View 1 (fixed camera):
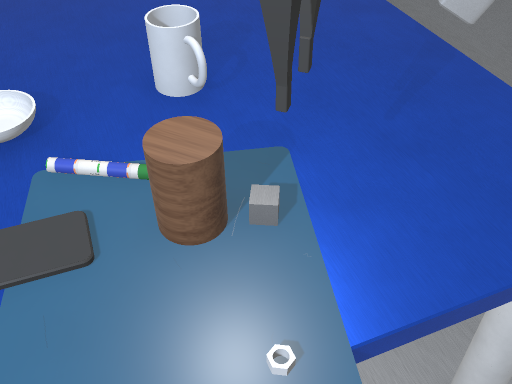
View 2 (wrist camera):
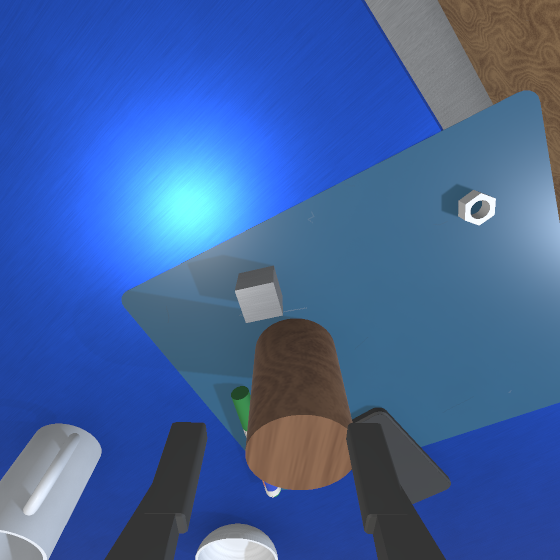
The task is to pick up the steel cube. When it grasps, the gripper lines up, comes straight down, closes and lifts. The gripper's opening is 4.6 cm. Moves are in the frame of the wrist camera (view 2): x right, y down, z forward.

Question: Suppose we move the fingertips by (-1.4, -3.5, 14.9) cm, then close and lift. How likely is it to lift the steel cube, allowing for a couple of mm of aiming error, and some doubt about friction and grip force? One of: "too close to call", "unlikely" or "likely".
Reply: likely
